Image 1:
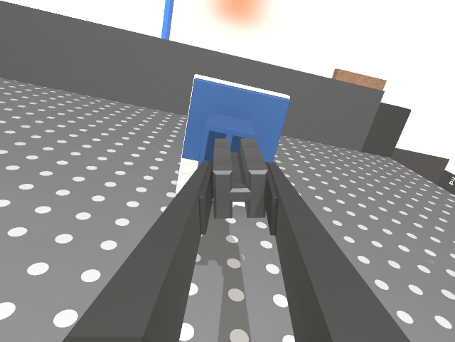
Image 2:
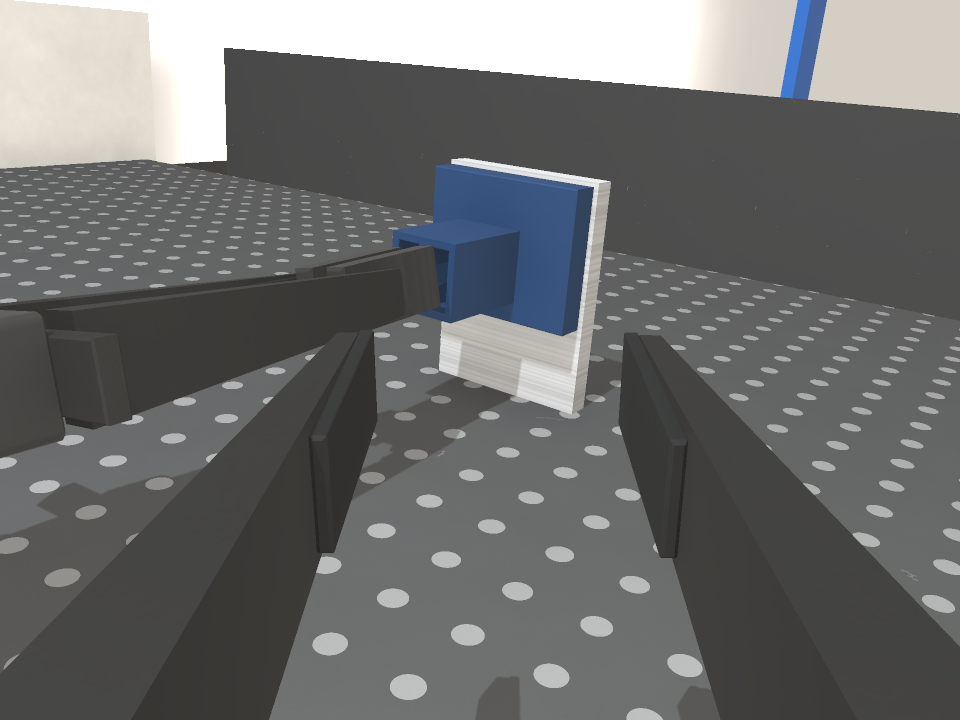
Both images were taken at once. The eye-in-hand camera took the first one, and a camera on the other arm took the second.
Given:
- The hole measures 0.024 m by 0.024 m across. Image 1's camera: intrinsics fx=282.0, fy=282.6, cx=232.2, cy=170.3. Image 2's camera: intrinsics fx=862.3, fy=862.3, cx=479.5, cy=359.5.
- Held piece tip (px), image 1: (234, 156)
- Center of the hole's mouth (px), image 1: (225, 154)
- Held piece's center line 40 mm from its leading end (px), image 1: (238, 187)
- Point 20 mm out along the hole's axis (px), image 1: (224, 165)
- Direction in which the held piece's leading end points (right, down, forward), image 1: [-0.04, -0.38, 0.92]
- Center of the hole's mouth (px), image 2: (421, 276)
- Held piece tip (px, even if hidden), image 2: (415, 276)
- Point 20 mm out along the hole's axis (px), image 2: (386, 285)
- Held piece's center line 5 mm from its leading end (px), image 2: (406, 278)
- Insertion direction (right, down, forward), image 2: [0.59, -0.23, 0.78]
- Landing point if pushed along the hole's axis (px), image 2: (432, 271)
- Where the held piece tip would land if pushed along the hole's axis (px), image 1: (234, 151)
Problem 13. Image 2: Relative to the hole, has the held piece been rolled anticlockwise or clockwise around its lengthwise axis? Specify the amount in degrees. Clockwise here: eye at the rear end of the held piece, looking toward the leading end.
Anticlockwise, 12°
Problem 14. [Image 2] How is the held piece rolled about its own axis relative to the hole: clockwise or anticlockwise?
Anticlockwise
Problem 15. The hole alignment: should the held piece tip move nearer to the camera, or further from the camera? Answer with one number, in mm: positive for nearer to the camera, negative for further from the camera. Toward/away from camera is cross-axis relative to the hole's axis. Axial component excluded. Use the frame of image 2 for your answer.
-6
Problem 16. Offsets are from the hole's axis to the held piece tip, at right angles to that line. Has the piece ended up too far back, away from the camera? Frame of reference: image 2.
No
